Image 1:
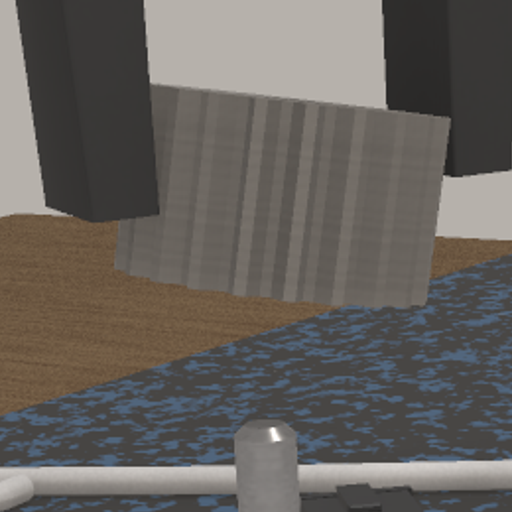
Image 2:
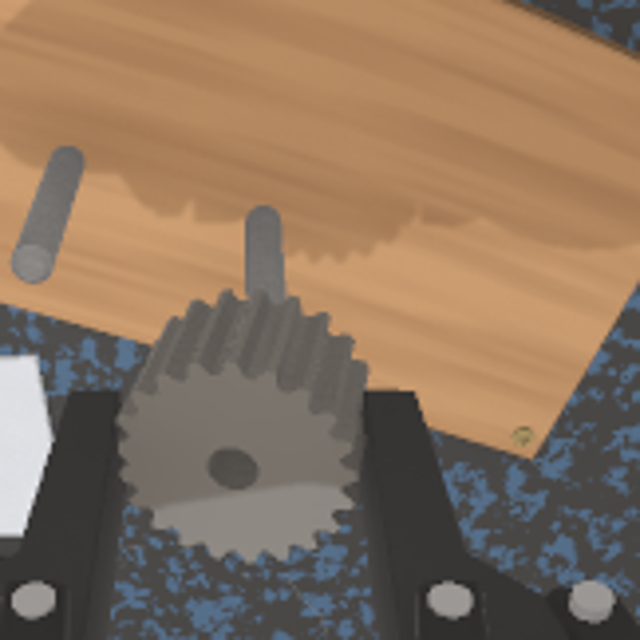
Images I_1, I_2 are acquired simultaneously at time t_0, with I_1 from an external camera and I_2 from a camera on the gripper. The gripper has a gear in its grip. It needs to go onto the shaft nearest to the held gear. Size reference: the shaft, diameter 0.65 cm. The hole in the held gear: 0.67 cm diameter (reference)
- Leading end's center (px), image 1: [270, 284]
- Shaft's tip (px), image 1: [264, 423]
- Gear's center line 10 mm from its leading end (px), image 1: [281, 185]
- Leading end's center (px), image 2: [259, 388]
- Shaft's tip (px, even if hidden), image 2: [267, 337]
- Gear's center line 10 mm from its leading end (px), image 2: [245, 429]
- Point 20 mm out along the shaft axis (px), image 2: [270, 413]
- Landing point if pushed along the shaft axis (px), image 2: [258, 334]
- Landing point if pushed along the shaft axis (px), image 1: [278, 422]
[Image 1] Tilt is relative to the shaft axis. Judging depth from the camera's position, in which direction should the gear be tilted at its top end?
Toward the camera's position
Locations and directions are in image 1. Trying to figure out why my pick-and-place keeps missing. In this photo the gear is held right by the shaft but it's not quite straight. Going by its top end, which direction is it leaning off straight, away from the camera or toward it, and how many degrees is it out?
Away from the camera, 4.7°
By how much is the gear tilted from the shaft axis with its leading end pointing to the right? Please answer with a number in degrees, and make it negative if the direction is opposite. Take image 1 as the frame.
-10.2
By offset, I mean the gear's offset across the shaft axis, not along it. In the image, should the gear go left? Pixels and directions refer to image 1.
Yes
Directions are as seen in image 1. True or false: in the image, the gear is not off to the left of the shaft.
True
